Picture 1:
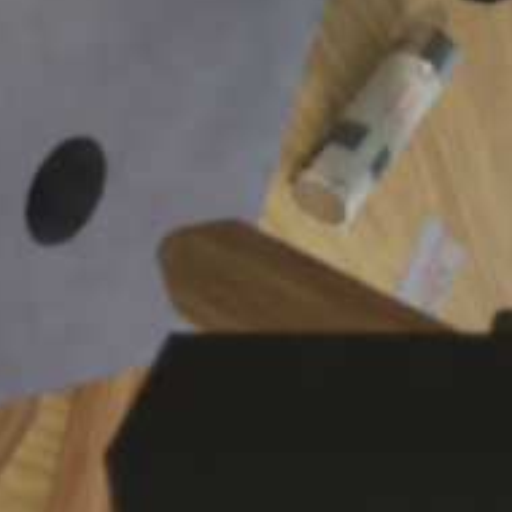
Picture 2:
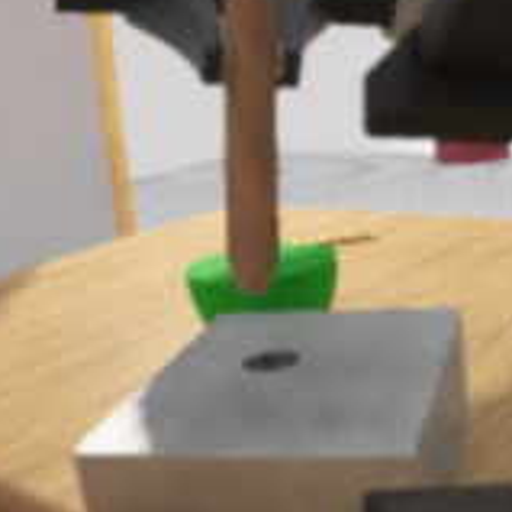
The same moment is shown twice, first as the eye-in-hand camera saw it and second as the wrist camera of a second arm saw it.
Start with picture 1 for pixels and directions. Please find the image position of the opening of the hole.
(67, 191)
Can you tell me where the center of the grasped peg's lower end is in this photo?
(178, 249)
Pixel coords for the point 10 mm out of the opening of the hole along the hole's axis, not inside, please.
(130, 213)
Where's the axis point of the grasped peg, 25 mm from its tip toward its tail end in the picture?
(305, 320)
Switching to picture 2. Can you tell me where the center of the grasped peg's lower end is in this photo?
(254, 293)
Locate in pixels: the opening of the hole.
(271, 361)
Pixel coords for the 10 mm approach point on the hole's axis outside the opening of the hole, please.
(266, 323)
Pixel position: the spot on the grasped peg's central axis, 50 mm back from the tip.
(250, 100)
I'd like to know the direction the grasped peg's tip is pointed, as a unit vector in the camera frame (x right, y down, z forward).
[0.04, 1.00, -0.07]
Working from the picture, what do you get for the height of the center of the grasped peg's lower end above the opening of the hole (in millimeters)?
18 mm
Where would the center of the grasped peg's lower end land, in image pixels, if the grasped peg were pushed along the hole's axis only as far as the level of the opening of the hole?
(262, 361)
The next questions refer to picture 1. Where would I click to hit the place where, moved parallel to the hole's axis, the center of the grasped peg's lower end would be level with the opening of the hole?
(62, 207)
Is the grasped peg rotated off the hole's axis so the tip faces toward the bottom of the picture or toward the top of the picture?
up
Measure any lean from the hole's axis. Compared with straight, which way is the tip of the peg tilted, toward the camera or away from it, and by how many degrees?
Away from the camera, 20°
